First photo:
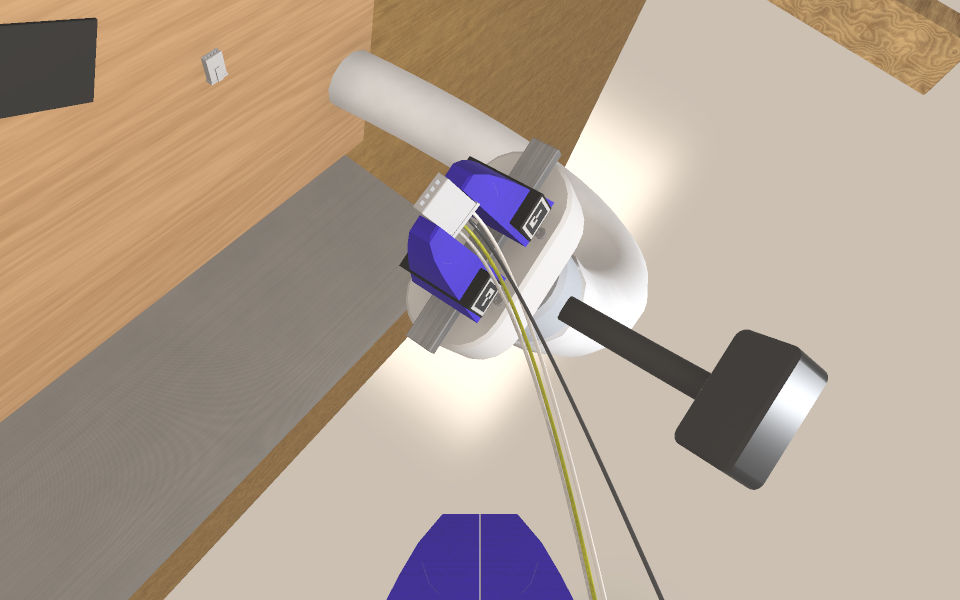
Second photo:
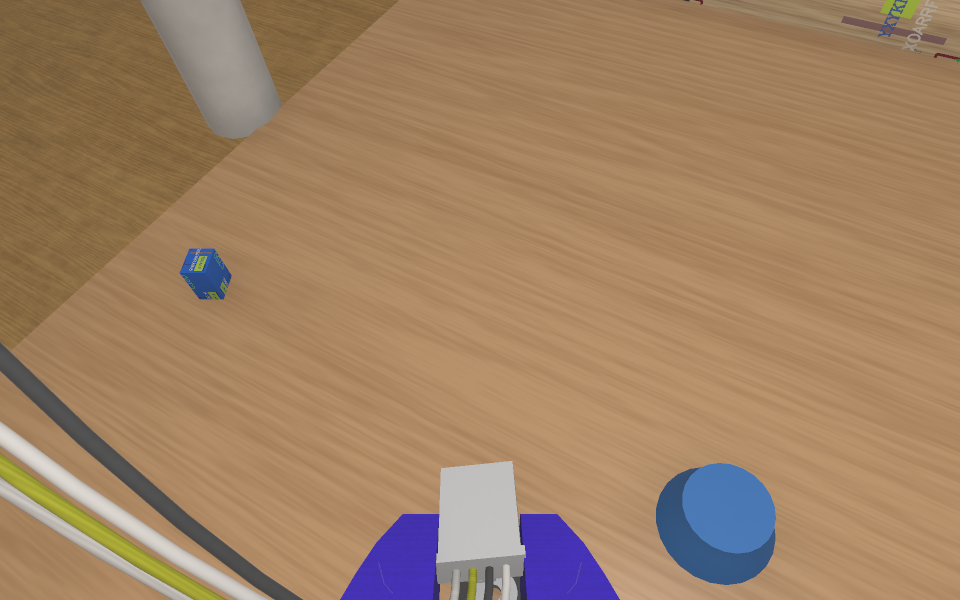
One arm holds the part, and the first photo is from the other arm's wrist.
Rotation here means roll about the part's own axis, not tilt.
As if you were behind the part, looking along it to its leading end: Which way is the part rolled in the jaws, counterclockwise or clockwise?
counterclockwise
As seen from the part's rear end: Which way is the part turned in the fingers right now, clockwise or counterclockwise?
counterclockwise
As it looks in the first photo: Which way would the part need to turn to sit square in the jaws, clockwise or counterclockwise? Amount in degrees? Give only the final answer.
counterclockwise, 7°
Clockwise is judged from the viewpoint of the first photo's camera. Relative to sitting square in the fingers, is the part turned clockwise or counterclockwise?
clockwise
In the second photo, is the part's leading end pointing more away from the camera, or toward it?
away
